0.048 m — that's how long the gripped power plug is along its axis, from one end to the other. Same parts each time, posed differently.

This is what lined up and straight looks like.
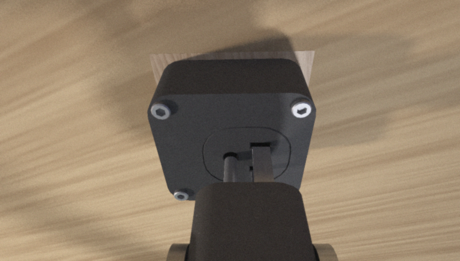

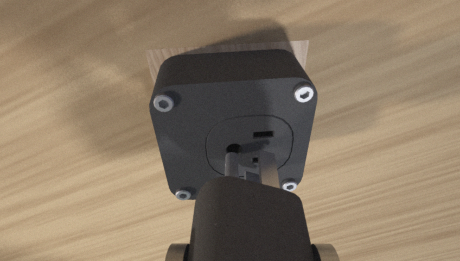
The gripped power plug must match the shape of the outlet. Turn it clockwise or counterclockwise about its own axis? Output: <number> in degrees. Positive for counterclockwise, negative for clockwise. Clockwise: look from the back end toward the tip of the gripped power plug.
22
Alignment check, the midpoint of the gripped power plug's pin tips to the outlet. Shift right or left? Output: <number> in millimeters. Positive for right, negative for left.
2
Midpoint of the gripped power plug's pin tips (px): [246, 159]
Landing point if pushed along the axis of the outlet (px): [245, 154]
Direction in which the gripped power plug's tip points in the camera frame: [0.02, -0.65, 0.76]
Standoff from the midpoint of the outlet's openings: 3 mm

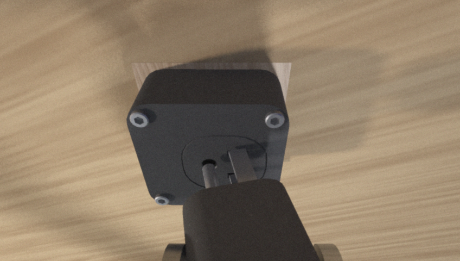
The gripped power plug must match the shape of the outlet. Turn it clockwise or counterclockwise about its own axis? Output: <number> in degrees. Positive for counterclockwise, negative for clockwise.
0
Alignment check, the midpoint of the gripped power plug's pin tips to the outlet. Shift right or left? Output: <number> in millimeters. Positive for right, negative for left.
0
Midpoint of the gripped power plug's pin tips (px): [223, 164]
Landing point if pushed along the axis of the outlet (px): [223, 160]
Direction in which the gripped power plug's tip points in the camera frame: [-0.21, -0.59, 0.78]
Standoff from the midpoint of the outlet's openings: 2 mm

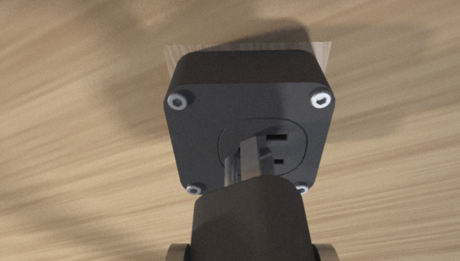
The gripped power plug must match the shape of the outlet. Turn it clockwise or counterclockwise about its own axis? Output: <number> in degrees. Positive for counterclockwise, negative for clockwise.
-29
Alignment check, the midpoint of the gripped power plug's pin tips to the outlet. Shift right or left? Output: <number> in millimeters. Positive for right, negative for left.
6
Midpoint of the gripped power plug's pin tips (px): [244, 154]
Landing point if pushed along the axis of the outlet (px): [244, 150]
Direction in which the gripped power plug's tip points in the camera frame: [0.00, -0.72, 0.69]
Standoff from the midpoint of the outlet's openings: 2 mm

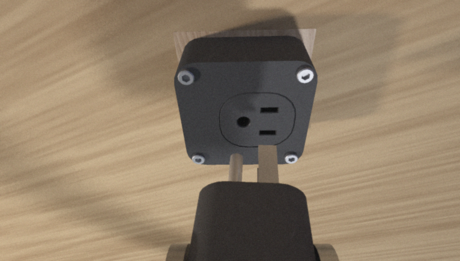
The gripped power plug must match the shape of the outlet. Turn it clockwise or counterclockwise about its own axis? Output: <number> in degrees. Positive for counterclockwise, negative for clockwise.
0
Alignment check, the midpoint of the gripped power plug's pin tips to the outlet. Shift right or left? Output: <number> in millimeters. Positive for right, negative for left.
3
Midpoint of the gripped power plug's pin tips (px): [252, 157]
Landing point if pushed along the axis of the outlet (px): [250, 119]
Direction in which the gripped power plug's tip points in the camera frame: [0.07, -0.68, 0.73]
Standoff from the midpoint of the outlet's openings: 23 mm

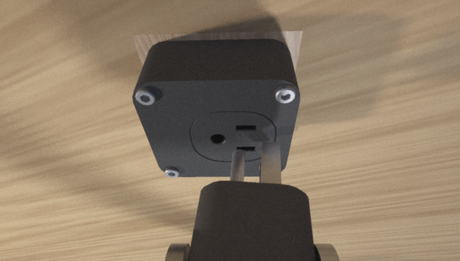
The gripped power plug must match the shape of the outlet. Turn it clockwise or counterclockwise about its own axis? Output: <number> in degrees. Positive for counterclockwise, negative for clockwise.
0
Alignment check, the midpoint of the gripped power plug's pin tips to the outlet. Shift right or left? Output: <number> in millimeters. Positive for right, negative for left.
-8
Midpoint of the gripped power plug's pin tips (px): [255, 153]
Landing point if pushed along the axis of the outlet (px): [254, 137]
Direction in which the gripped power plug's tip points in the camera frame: [0.09, -0.73, 0.68]
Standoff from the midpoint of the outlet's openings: 8 mm

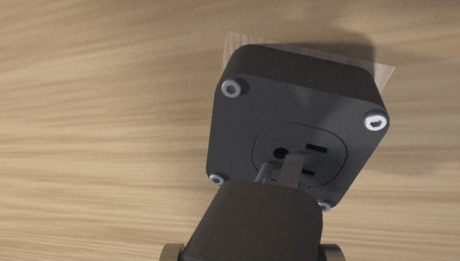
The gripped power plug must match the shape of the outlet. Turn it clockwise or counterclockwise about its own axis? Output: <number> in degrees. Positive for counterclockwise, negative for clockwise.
-21
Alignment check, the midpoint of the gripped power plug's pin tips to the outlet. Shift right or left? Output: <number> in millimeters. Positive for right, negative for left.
5
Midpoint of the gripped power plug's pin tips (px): [283, 168]
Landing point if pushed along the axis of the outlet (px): [283, 163]
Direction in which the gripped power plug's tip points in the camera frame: [0.39, -0.56, 0.73]
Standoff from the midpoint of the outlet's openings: 2 mm

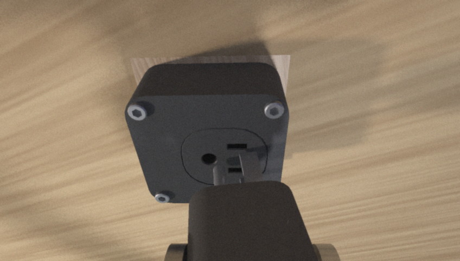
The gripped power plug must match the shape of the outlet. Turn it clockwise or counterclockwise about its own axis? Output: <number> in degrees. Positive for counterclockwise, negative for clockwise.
0
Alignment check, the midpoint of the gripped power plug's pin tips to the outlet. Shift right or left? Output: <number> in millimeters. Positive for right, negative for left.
-4
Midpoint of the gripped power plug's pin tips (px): [234, 167]
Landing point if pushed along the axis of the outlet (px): [234, 163]
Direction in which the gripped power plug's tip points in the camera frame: [-0.10, -0.56, 0.82]
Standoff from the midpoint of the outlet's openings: 2 mm
